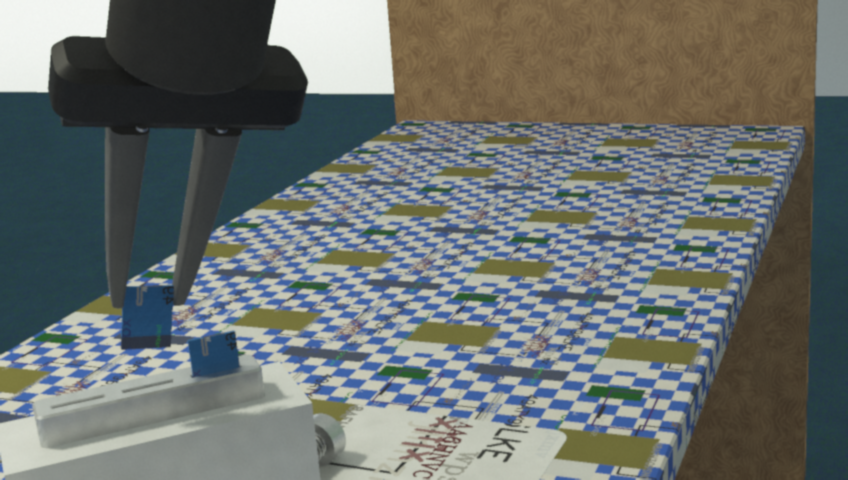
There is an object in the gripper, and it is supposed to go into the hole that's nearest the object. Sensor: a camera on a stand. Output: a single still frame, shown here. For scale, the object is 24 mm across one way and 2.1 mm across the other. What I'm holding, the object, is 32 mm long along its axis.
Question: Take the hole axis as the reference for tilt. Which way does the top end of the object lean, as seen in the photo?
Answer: Right

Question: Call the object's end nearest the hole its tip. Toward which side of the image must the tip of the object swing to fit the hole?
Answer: Right

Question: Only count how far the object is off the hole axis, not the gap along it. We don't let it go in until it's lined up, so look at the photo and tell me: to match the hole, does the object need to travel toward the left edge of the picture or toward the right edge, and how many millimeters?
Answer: Toward the left edge, 2 mm

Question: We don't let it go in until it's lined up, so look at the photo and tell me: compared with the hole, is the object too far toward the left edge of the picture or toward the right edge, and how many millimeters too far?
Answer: Toward the right edge, 2 mm
